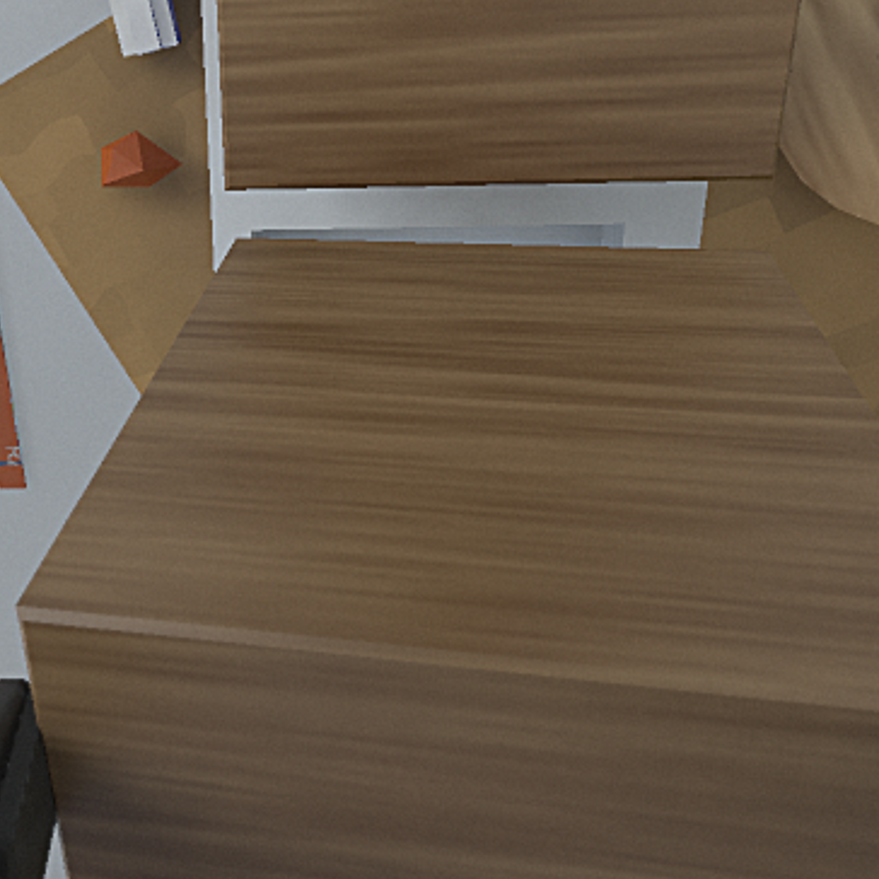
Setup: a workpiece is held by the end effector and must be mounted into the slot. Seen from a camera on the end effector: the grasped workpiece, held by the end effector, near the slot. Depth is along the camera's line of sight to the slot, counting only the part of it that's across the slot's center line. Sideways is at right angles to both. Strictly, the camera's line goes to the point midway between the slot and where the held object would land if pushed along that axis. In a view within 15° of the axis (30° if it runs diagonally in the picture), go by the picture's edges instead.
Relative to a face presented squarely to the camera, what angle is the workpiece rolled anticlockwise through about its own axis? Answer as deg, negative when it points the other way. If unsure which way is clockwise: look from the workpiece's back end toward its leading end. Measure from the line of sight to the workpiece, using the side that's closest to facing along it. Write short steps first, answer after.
Across its leading end, its midline runs from (248, 354) to (737, 377)
Square to the camera, that would run from (249, 362) to (738, 368)
So it's rolled about 2° clockwise
Final answer: -2
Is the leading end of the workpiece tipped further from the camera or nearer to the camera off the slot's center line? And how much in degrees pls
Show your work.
If it were straight, the workpiece would be seen about 24° from end-on
It's seen about 27° from end-on
Its back end leans 27 - 24 = 3° further from the camera, so its leading end points nearer to the camera
Final answer: nearer, 3 deg
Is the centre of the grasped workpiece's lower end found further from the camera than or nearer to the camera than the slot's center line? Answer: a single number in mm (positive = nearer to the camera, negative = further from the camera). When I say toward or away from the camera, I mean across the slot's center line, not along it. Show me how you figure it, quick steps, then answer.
Leading end at (481, 365), slot at (431, 323)
Gap along the axis ≈ 45.6 mm
Pushed straight in, it lands at (437, 248)
Its miss has a component of 69.3 px nearer to the camera
Scale that way ≈ 6.27 px/mm
Offset = 69.3 / 6.27 = 11.1 mm
Final answer: 11.1
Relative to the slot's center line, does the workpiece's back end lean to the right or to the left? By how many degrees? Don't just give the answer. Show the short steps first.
Leading end at (481, 365)
50 mm back along its center line: (477, 703)
If it were straight, that would be at (593, 660)
The difference has a component of 124.1 px to the left
At about 15.46 px/mm, that's 124.1 / 15.46 = 8.0 mm
Its back end leans asin(8.0 / 50) = 9° that way, so its leading end points to the right
Final answer: left, 9 deg
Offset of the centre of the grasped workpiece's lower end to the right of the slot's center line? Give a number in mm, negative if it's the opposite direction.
4.3
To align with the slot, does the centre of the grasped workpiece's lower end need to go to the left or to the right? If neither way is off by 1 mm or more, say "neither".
left
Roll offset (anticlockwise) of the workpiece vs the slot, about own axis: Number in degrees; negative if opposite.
0
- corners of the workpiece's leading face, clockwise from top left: (242, 240), (760, 253), (717, 487), (254, 456)
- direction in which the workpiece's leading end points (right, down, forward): [0.20, -0.45, 0.87]
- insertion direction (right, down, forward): [0.07, -0.38, 0.92]
